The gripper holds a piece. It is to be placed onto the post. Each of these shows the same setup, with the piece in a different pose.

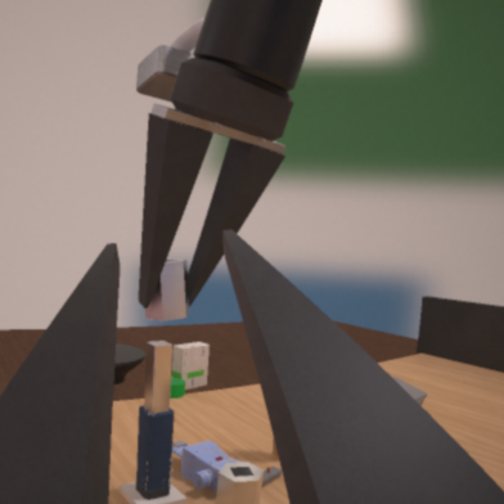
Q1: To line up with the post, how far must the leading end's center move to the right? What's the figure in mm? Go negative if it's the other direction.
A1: -4.6

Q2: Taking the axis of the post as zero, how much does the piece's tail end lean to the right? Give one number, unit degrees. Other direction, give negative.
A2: -6

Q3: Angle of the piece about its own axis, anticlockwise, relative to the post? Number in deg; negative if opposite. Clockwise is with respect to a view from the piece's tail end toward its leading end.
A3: 21

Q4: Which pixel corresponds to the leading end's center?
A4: (168, 315)

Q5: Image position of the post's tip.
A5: (159, 343)

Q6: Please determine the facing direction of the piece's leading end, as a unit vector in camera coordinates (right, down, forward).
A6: [0.07, 0.99, 0.10]

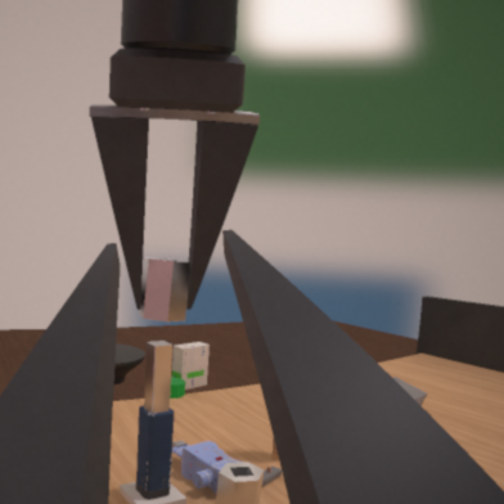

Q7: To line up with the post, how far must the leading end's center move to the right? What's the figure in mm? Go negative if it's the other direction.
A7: -0.5

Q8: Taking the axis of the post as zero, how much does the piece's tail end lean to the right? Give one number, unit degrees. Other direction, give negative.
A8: 3

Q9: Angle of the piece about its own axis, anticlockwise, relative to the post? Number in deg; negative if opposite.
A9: -14

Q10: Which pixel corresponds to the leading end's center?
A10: (161, 317)

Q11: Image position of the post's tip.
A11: (159, 343)

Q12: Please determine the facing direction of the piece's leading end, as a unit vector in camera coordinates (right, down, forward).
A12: [-0.10, 0.99, 0.03]
